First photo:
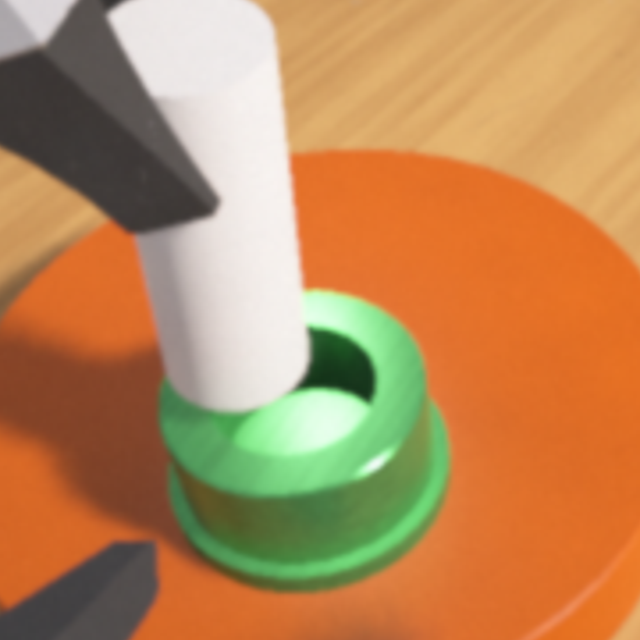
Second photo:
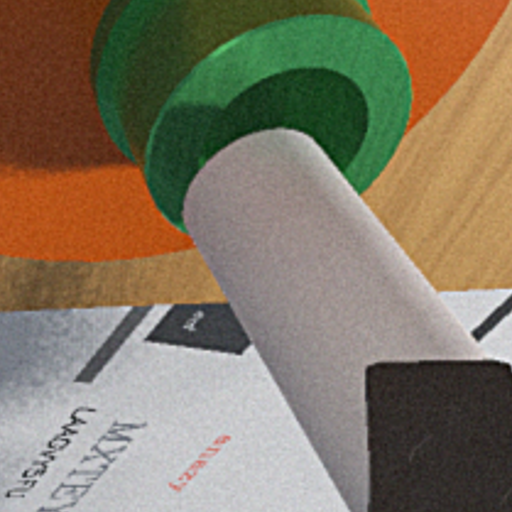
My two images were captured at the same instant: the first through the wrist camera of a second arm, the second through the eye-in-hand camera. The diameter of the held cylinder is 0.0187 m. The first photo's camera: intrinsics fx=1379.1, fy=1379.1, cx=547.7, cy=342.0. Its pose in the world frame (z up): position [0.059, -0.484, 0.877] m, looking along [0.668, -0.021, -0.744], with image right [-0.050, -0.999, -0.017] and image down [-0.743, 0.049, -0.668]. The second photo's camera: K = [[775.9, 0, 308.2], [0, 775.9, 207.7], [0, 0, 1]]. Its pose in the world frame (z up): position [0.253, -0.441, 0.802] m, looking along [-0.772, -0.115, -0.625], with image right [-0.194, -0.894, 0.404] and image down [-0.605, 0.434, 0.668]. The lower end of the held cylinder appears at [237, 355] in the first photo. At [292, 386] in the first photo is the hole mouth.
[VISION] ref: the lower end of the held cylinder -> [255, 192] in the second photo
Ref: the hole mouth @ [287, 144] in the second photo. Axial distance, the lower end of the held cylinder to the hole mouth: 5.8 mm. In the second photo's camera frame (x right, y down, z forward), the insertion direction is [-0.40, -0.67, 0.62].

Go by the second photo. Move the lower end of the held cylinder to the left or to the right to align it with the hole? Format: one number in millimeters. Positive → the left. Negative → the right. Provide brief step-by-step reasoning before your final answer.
Tip at [255, 192], hole at [287, 144]
Gap along the axis ≈ 5.8 mm
Pushed straight in, it lands at [238, 161]
Its miss has a component of 50.4 px to the left
Scale that way ≈ 7.92 px/mm
Offset = 50.4 / 7.92 = 6.4 mm
So: -6.4

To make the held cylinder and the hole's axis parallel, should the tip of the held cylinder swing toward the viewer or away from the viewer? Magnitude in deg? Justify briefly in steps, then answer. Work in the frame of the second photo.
Tip at [255, 192]
20 mm back along its center line: [338, 312]
If it were straight, that would be at [324, 317]
The difference has a component of 3.2 px away from the viewer
At about 4.97 px/mm, that's 3.2 / 4.97 = 0.6 mm
Its tail end leans asin(0.6 / 20) = 2° that way, so its tip points toward the viewer
So: 2° away
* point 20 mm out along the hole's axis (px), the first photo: [267, 284]
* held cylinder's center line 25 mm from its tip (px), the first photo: [214, 221]
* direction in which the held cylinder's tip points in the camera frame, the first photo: [-0.06, 0.65, 0.75]
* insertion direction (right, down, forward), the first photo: [0.02, 0.67, 0.74]
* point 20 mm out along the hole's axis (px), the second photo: [356, 255]
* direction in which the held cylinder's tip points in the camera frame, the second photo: [-0.48, -0.65, 0.60]
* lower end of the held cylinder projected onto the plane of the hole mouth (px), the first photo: [245, 383]

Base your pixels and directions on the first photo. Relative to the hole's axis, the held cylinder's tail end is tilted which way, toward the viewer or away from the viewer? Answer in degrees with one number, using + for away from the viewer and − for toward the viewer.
-2

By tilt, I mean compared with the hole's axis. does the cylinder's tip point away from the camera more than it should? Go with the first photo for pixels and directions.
yes
